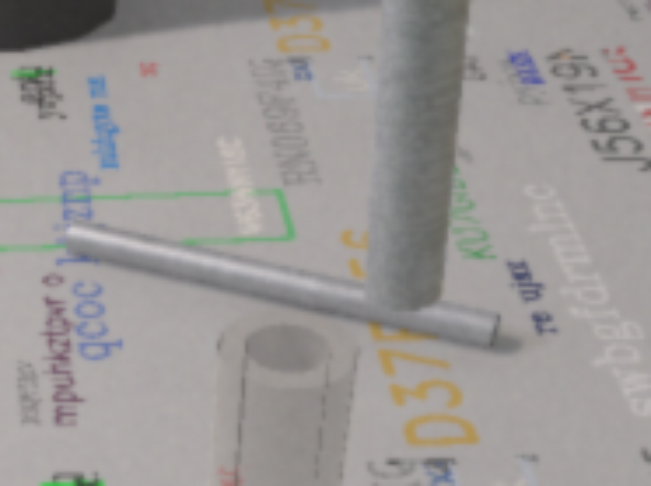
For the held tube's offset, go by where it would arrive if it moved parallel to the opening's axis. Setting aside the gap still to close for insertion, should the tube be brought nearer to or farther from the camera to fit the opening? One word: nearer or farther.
farther
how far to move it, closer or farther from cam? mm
farther, 4 mm
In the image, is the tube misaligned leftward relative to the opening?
No
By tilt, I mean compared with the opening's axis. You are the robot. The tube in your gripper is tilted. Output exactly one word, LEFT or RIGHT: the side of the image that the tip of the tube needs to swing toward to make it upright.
LEFT
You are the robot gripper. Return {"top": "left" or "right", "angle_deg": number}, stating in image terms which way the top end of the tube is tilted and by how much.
{"top": "left", "angle_deg": 3}
